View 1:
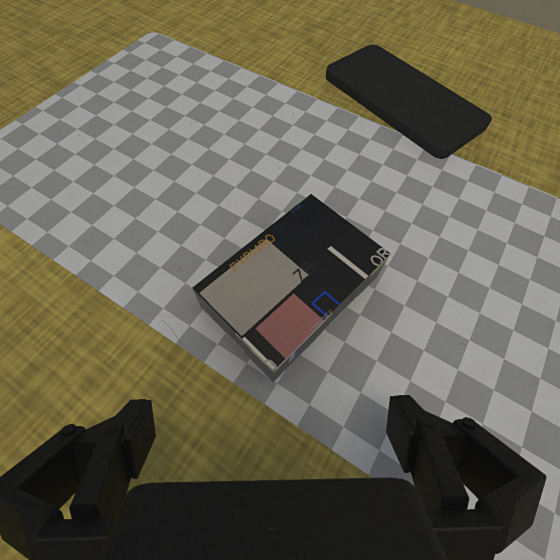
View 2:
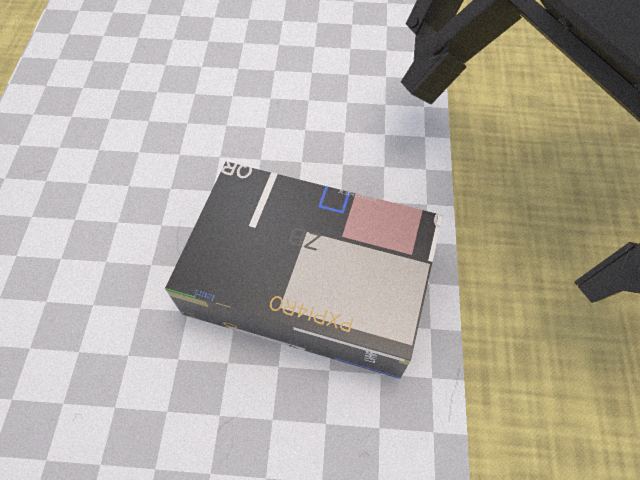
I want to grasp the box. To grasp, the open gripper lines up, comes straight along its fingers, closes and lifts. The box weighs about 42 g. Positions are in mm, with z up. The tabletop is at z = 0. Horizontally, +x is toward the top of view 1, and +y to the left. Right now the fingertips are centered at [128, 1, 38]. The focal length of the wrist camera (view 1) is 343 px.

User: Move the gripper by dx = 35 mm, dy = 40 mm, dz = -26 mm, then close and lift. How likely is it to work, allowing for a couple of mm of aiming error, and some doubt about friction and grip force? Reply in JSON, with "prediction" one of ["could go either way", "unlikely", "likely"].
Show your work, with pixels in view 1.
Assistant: Open fingertips: [105, 352] and [290, 350]
Their height above the table: 11 mm
Way in: a finger hits the box at [293, 350].
Answer: {"prediction": "unlikely"}

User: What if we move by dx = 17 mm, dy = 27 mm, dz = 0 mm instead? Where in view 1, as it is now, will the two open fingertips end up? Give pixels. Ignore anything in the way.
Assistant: [100, 377] and [323, 374]

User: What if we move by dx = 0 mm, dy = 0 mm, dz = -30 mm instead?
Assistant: [172, 424] and [370, 420]

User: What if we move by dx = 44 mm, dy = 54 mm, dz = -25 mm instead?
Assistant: [82, 335] and [265, 333]
